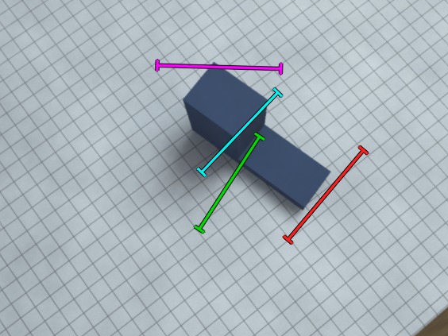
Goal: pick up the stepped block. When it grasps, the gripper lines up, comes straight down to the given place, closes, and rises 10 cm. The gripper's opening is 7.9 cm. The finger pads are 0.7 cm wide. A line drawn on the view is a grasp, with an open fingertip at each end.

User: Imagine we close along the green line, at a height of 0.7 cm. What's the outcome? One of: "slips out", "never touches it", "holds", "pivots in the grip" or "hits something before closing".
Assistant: hits something before closing
